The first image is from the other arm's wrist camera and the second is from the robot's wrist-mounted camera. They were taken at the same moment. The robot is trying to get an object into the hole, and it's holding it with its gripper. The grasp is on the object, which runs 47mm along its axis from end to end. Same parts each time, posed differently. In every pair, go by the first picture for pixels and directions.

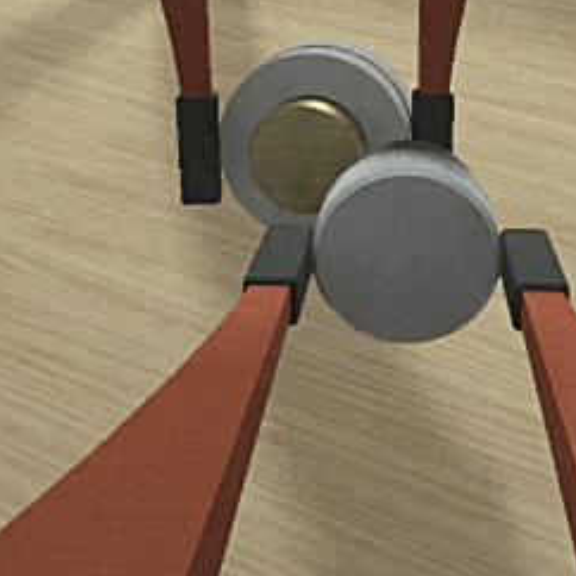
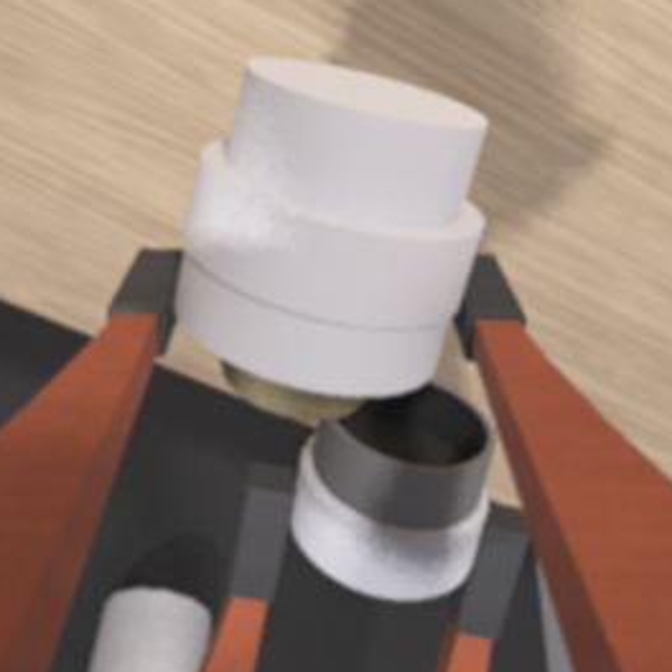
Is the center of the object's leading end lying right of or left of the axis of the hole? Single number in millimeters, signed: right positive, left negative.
-22.2
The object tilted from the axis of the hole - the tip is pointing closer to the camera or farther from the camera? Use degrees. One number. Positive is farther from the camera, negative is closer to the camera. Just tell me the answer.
-1.8
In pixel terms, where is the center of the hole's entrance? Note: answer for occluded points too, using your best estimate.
(407, 212)
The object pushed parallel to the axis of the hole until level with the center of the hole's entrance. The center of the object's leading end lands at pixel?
(299, 172)
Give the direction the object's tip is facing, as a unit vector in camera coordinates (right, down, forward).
[-0.08, 0.24, -0.97]

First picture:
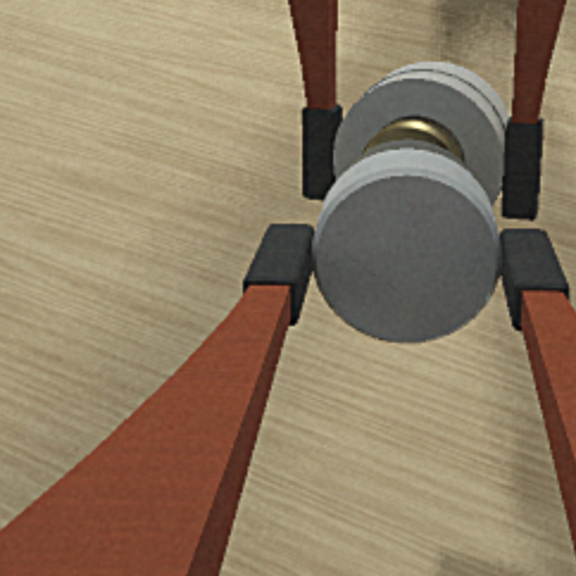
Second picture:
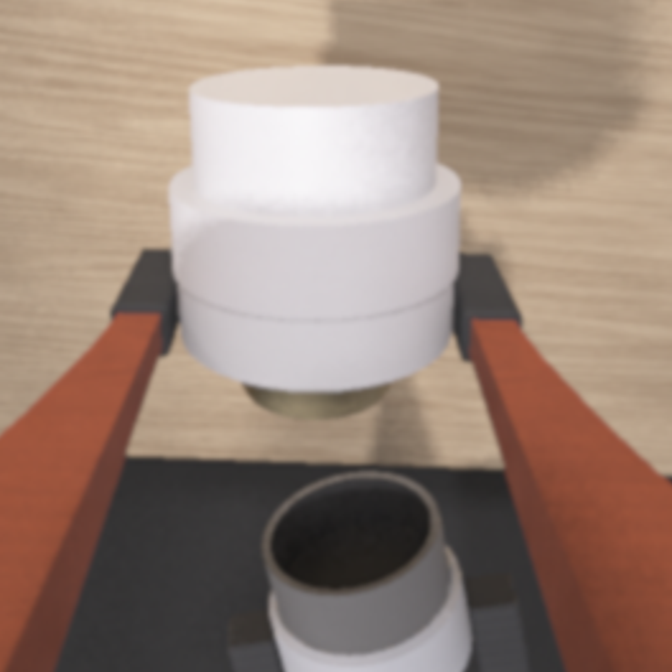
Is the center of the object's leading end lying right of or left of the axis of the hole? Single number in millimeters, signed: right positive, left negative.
0.0
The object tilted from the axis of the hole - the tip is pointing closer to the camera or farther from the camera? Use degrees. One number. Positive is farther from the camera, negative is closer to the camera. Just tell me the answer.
-1.4
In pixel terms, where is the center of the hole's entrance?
(407, 212)
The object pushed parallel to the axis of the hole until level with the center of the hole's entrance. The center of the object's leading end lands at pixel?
(407, 216)
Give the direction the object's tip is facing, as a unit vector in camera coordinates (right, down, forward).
[-0.22, 0.25, -0.94]

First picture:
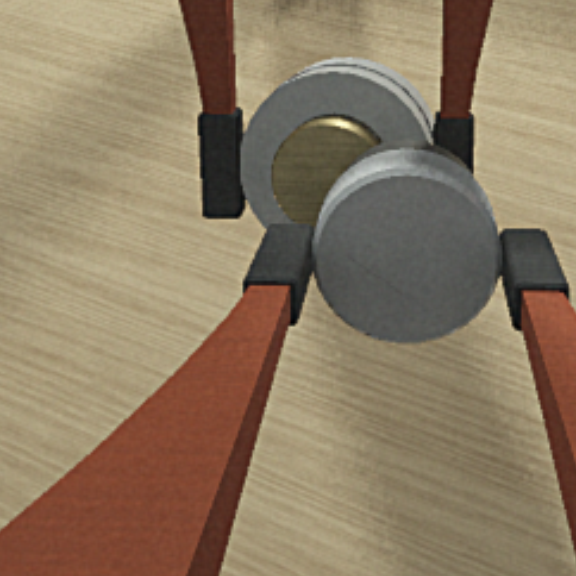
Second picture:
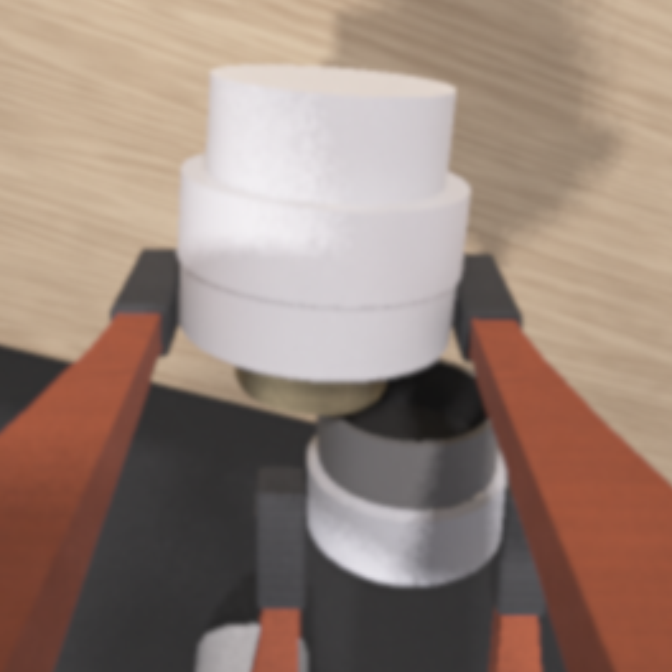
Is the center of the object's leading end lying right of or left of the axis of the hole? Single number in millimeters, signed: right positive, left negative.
-16.6
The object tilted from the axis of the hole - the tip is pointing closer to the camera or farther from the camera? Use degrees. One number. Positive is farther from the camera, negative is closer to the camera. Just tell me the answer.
-3.5
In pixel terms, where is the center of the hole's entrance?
(407, 212)
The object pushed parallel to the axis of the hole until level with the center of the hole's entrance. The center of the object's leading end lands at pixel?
(325, 187)
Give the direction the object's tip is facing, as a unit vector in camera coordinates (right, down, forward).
[-0.08, 0.22, -0.97]

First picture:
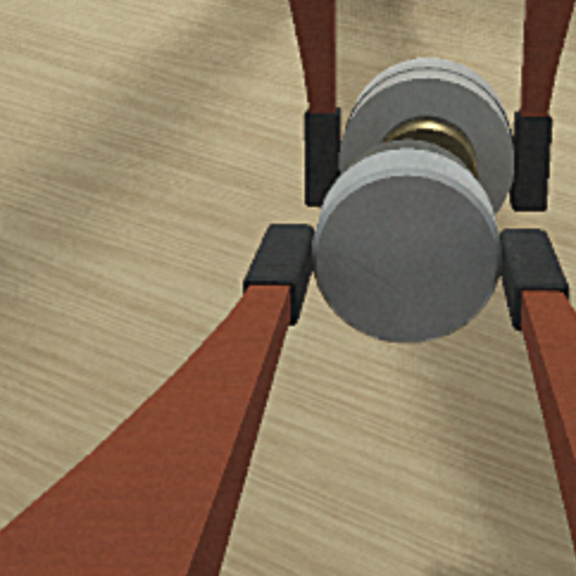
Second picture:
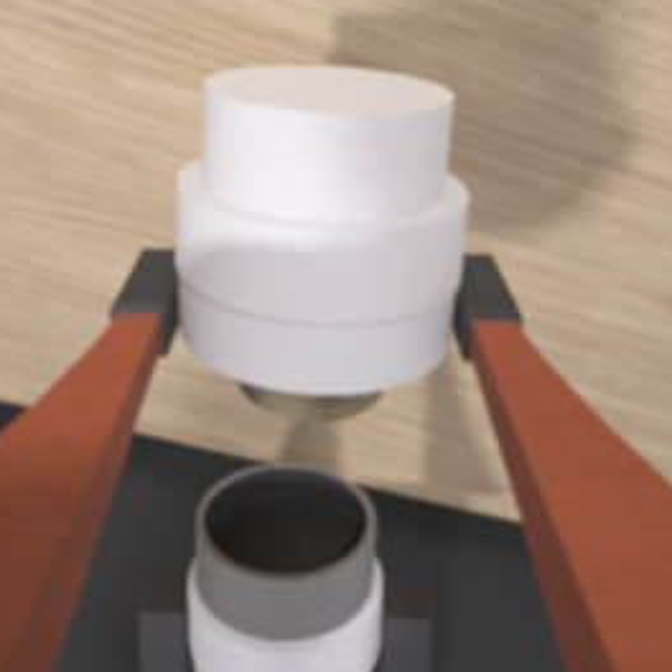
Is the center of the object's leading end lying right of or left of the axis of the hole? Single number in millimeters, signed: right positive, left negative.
+3.8
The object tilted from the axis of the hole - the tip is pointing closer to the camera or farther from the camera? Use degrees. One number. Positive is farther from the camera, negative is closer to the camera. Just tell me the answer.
-0.1
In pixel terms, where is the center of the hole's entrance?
(407, 212)
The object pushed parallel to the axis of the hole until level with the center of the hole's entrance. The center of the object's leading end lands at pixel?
(426, 215)
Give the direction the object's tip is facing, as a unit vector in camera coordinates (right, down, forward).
[-0.07, 0.28, -0.96]

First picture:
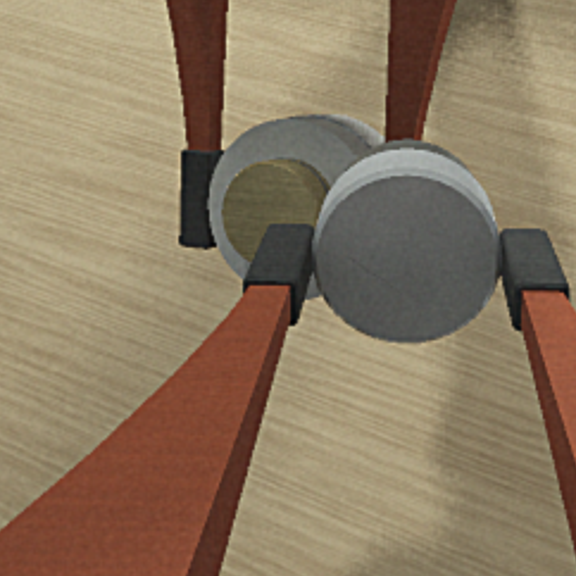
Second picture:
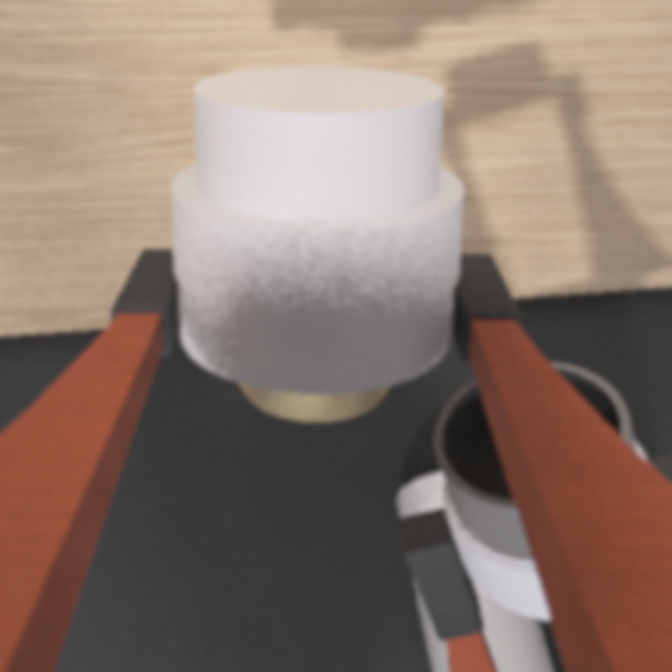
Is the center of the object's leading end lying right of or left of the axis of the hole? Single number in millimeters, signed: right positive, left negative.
-27.4
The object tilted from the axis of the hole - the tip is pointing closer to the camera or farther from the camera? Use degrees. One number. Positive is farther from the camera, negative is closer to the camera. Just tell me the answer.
-7.0
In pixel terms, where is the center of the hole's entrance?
(407, 212)
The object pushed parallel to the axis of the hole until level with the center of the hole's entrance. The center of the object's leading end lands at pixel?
(256, 240)
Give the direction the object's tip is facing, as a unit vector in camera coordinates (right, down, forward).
[-0.33, 0.07, -0.94]

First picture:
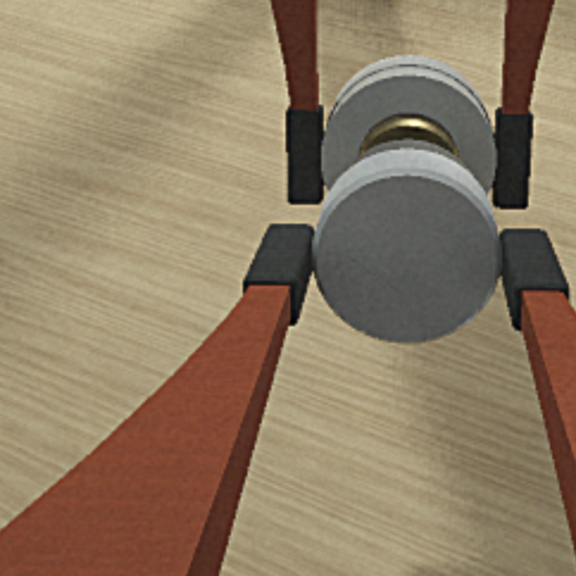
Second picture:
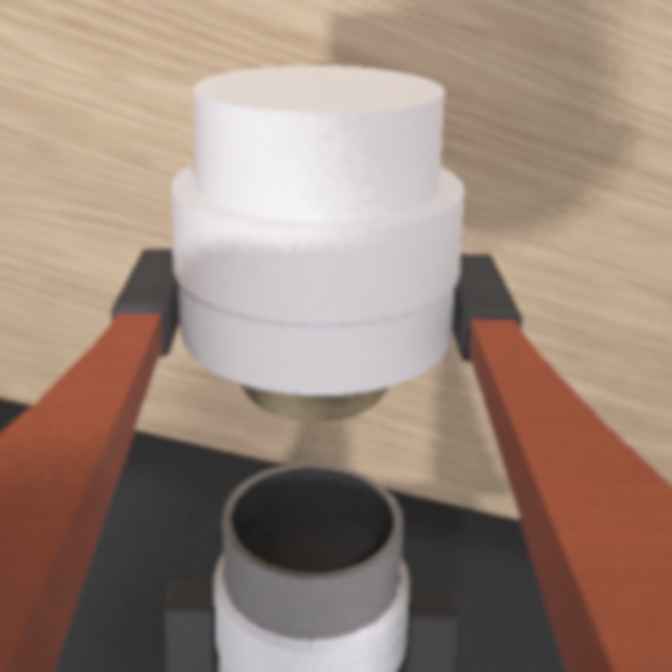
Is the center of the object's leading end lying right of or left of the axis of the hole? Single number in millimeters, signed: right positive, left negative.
0.0
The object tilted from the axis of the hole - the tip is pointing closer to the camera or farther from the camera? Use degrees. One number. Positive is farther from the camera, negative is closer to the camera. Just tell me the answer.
0.0
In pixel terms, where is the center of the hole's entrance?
(407, 212)
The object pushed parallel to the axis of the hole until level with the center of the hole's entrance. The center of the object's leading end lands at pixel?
(407, 212)
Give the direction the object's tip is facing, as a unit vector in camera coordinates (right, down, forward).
[-0.02, 0.29, -0.96]
